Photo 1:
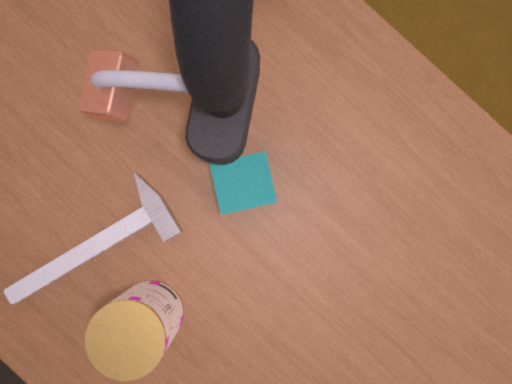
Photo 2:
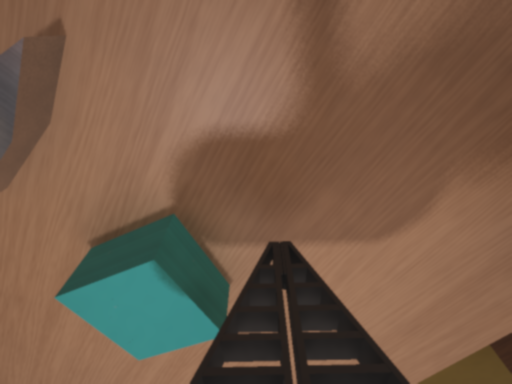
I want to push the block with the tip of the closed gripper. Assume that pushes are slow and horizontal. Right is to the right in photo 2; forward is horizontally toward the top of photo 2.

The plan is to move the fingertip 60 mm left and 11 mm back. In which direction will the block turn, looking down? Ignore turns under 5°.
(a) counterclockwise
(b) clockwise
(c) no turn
a

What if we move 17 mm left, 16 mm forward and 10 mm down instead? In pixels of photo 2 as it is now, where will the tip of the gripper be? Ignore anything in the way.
(245, 211)

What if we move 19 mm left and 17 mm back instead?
(242, 273)

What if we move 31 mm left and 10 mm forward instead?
(215, 233)
